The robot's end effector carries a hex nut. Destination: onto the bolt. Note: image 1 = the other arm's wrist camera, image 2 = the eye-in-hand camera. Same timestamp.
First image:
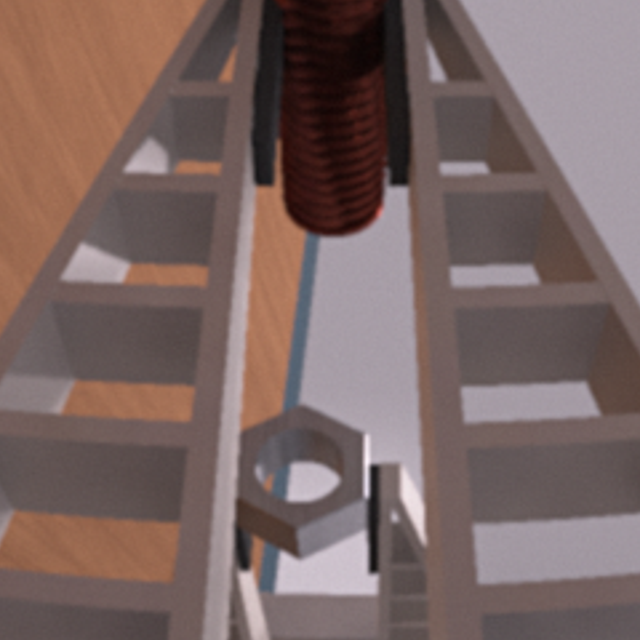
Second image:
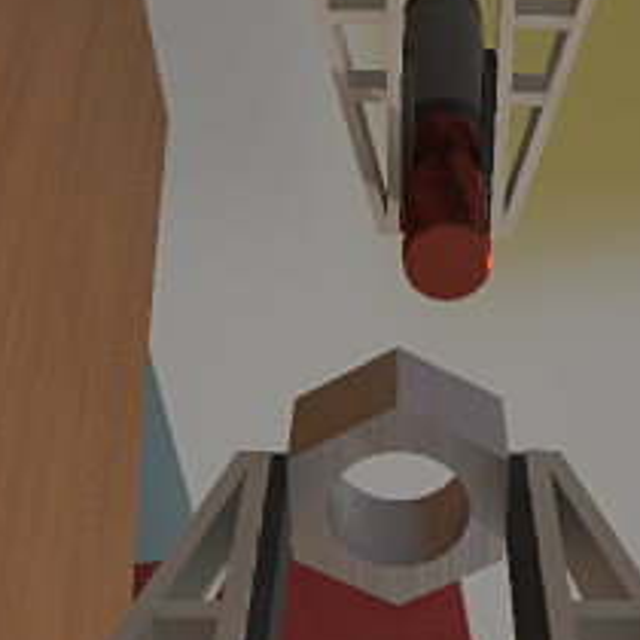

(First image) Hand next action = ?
Shift the hex nut 0.0053 m to the right and 0.0057 m further from the camera. Then push it straight on.
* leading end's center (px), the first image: [300, 464]
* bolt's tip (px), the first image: [333, 202]
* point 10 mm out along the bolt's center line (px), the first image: [334, 258]
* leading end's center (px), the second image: [398, 446]
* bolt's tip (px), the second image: [446, 263]
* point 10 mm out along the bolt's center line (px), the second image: [447, 300]
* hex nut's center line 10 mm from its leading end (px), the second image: [398, 510]
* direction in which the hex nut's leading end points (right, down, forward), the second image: [0.01, -0.54, 0.84]
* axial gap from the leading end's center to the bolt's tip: 0.0502 m
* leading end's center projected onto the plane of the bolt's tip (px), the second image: [408, 221]
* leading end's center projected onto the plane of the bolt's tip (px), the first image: [287, 240]

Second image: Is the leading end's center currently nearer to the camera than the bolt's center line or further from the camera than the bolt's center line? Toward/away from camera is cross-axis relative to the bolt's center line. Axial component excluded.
nearer
